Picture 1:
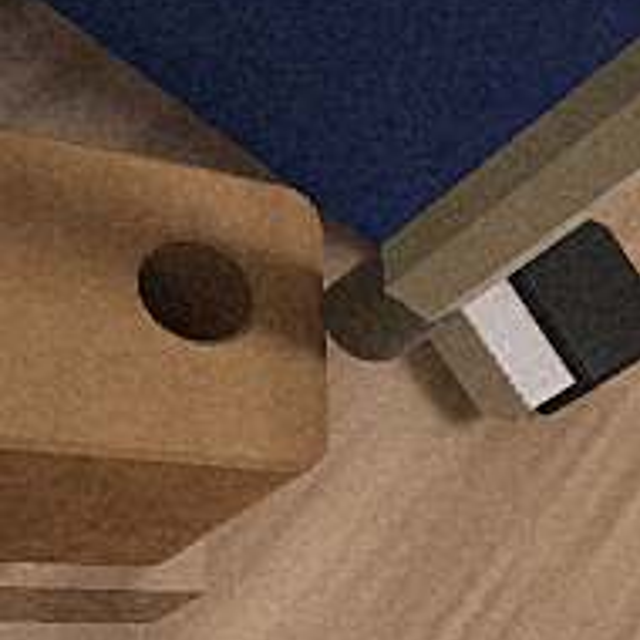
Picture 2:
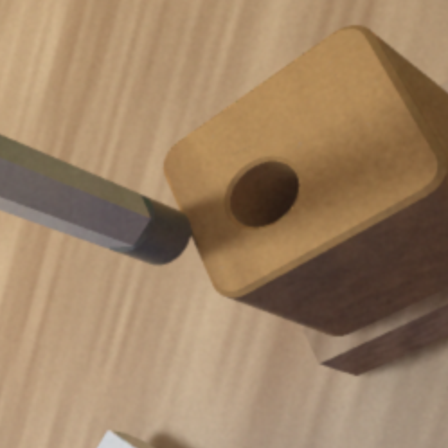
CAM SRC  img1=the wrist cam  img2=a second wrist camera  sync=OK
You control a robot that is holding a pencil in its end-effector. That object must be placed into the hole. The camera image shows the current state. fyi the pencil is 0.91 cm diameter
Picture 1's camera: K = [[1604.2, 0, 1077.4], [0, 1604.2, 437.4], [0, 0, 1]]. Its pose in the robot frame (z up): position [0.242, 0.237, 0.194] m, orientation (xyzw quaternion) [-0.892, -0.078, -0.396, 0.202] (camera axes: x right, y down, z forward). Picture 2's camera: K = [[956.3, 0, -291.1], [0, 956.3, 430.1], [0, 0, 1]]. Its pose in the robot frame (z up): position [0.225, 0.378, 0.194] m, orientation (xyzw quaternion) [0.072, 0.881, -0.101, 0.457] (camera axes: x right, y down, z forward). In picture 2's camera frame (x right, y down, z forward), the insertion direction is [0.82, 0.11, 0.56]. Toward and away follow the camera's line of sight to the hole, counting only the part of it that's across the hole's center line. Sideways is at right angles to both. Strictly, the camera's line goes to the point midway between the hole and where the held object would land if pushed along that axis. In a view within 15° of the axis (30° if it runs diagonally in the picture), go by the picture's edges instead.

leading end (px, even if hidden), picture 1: (363, 322)
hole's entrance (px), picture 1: (199, 288)
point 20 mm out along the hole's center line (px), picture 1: (297, 203)
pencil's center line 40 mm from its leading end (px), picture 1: (593, 148)
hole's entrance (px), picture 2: (261, 193)
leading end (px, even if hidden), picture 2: (166, 238)
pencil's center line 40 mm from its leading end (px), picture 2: (4, 175)
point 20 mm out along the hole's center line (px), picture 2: (189, 156)
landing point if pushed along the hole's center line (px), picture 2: (171, 240)
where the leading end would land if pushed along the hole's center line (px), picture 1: (357, 327)
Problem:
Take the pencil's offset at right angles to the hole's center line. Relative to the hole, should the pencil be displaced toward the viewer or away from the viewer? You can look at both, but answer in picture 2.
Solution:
Toward the viewer
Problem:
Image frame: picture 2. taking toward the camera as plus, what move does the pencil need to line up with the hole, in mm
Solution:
+8.9 mm
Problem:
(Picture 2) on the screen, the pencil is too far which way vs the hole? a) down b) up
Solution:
a
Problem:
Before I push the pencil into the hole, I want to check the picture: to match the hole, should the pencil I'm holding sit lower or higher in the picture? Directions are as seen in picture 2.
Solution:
higher
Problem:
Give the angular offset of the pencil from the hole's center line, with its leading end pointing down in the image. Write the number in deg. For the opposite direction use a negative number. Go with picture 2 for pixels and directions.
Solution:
-1
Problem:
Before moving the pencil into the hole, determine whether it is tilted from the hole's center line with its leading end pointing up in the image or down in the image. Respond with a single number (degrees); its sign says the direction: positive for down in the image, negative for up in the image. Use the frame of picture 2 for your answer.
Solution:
-1
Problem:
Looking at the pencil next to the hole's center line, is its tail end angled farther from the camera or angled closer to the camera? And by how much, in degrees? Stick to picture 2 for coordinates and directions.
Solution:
closer, 1°
